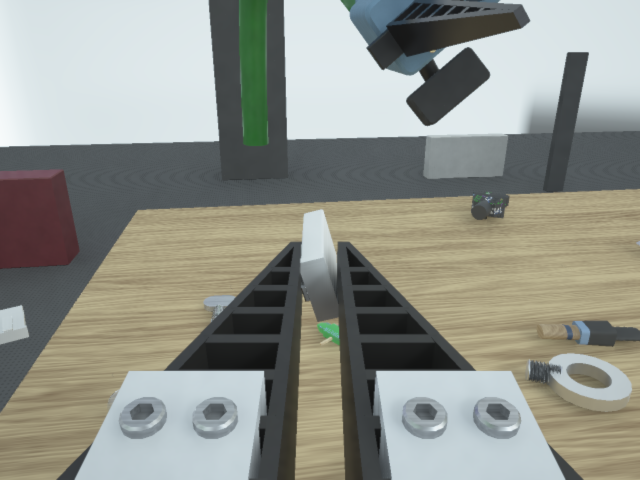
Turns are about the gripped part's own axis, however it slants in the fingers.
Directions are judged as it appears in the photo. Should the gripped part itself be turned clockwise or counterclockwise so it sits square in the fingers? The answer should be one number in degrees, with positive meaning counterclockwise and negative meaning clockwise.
-15
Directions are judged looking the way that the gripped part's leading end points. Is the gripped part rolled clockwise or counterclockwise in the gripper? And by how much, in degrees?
Counterclockwise, 15°
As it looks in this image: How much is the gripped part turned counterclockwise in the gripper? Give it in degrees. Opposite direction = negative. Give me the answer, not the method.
15
